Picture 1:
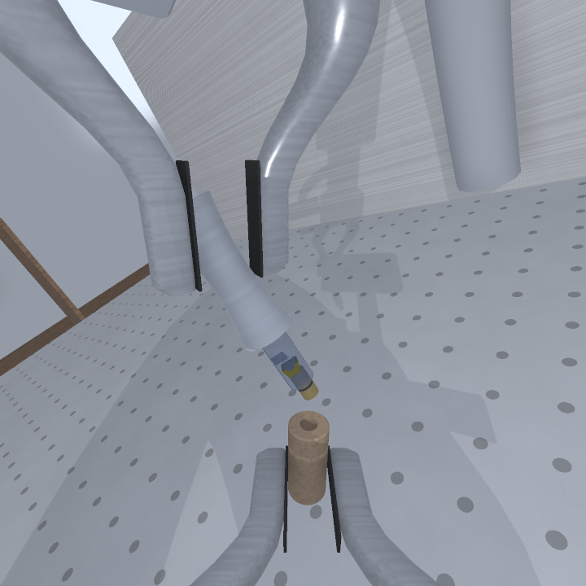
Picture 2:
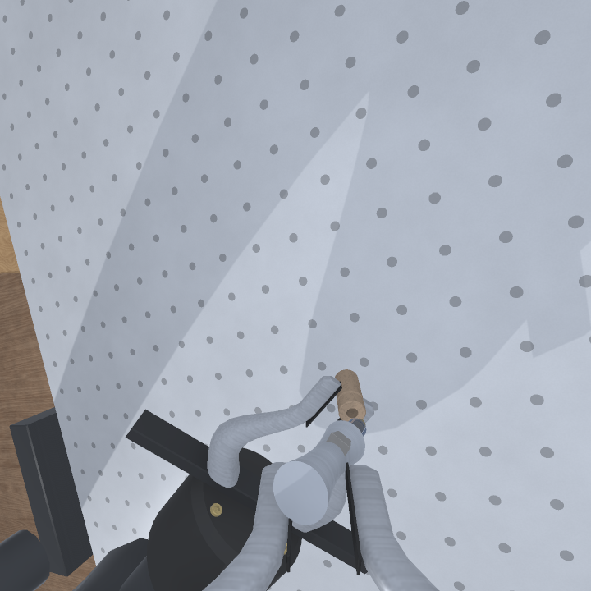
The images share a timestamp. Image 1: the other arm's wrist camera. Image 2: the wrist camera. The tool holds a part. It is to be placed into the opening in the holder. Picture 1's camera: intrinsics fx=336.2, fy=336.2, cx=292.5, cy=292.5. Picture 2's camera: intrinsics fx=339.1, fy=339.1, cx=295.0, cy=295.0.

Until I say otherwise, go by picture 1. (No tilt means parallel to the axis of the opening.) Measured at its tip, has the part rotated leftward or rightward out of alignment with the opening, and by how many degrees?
Rightward, 32°
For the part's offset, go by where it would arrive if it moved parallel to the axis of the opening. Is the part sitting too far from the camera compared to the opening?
Yes
